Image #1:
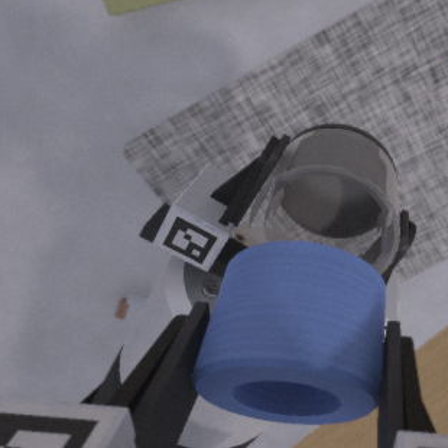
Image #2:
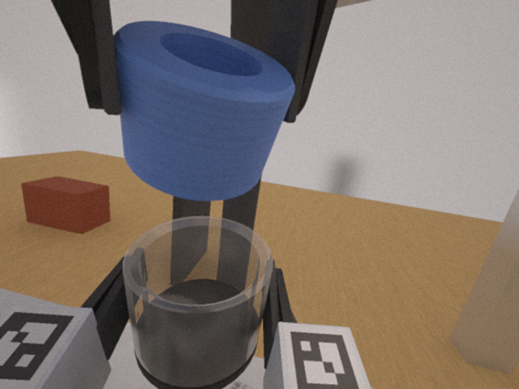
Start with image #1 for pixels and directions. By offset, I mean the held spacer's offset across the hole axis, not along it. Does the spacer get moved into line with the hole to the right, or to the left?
right
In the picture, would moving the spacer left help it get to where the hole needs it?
No
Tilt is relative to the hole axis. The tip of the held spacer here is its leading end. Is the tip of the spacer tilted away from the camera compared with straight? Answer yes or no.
no
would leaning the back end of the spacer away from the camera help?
no
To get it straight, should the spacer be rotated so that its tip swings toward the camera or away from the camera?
Away from the camera
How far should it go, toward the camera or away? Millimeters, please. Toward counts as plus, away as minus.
-4.2 mm
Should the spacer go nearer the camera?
No
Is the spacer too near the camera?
Yes
